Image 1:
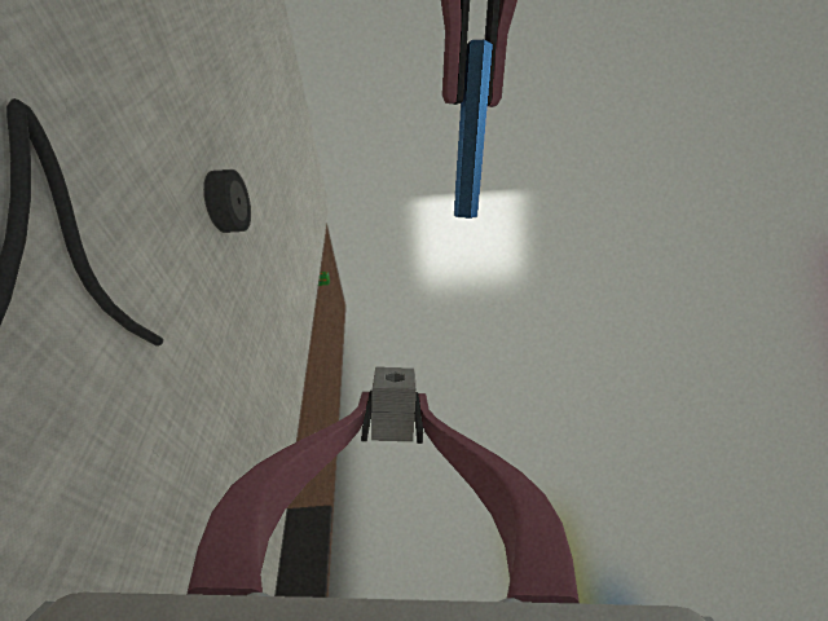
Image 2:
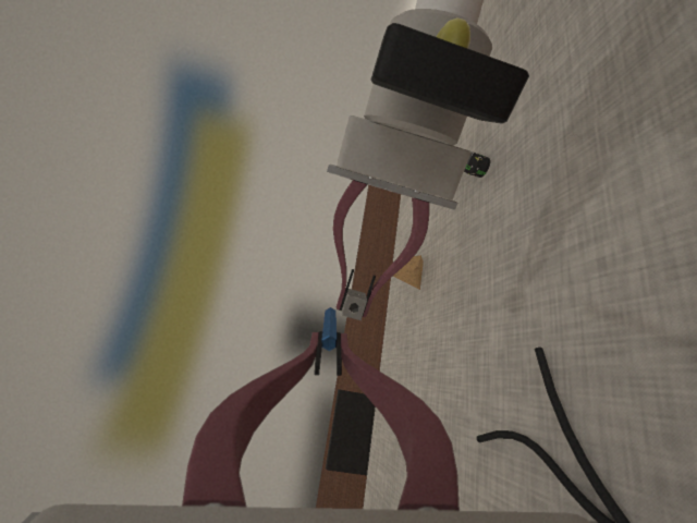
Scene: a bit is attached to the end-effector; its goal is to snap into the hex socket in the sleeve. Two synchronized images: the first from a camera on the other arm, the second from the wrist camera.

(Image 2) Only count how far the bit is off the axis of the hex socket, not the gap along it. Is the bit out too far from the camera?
No
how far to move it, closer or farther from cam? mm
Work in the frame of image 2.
farther, 17 mm
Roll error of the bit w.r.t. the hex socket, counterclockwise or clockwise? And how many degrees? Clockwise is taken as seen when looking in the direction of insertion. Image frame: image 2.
Unclear from this view: probably between 1° clockwise and 26° counterclockwise. A closer look or another angle would help.
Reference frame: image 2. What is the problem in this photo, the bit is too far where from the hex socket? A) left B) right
A
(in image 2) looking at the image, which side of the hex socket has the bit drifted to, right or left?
left
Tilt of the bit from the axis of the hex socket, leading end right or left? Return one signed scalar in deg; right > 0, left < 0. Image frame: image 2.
-2
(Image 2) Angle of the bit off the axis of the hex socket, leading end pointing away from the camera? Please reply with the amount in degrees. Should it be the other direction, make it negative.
2
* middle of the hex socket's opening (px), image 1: (394, 376)
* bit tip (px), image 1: (465, 217)
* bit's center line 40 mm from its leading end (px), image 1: (476, 75)
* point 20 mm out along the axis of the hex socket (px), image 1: (396, 329)
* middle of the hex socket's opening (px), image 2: (354, 308)
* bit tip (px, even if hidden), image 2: (330, 313)
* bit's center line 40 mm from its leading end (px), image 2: (329, 337)
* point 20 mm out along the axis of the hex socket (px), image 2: (355, 316)
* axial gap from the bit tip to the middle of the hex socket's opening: 63 mm
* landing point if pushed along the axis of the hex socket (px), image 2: (333, 288)
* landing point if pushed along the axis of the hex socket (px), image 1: (449, 392)
